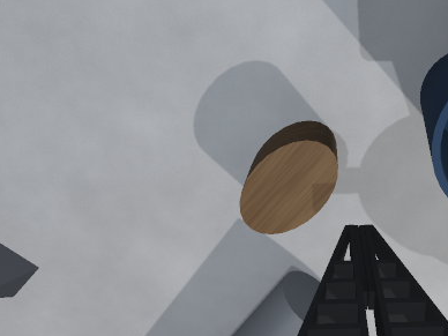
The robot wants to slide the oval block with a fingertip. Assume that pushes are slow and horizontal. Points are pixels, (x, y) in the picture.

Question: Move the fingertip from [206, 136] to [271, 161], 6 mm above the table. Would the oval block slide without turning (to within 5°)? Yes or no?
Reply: Yes

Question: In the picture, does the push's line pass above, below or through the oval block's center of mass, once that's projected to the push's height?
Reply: Through it

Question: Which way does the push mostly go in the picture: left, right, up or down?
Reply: right
